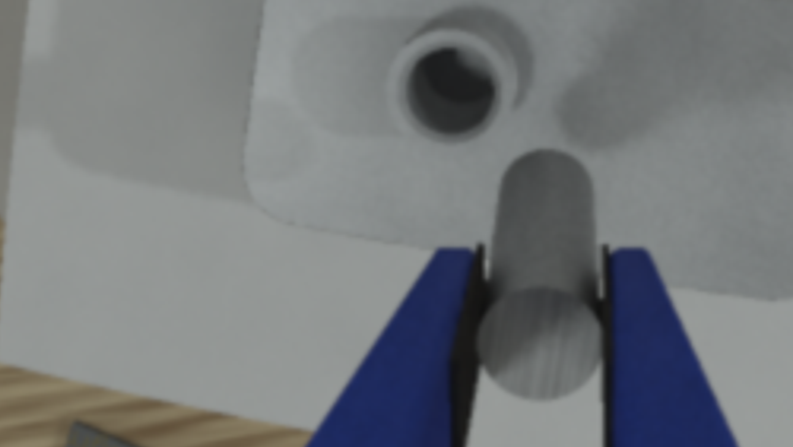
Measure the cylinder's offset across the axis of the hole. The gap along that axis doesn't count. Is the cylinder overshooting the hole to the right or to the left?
right
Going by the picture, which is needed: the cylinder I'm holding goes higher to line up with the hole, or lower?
higher
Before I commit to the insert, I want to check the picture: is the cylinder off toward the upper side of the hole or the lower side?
It's off toward the lower side in the picture.
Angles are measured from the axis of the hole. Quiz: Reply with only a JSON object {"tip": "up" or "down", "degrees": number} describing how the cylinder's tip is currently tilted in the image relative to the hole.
{"tip": "up", "degrees": 2}
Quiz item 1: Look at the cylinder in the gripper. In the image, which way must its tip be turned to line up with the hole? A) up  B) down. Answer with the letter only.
B
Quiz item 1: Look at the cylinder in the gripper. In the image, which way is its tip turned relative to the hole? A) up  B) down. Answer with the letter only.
A
